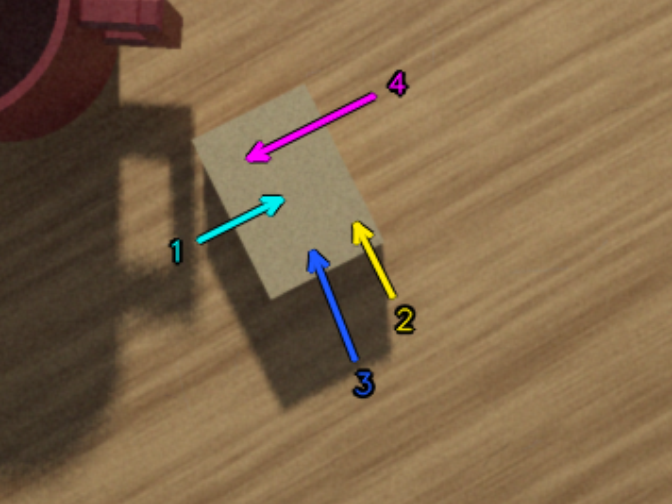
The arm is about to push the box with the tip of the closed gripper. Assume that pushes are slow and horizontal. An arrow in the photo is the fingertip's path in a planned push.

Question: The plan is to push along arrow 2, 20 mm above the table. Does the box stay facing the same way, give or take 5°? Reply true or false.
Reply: false
